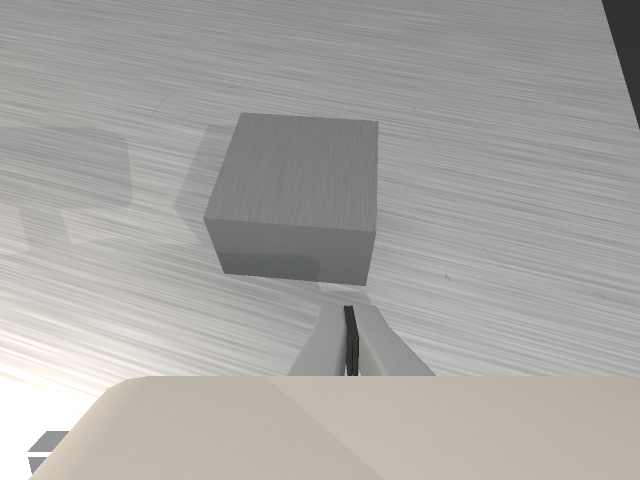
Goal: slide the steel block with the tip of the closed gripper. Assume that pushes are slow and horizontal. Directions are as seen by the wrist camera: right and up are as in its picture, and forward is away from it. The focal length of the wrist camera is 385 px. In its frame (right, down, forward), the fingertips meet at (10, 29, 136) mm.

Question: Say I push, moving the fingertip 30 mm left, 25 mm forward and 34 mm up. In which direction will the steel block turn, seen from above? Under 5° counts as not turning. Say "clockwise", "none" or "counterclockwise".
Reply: clockwise

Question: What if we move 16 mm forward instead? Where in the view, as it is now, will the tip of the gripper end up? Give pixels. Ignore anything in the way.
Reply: (344, 314)
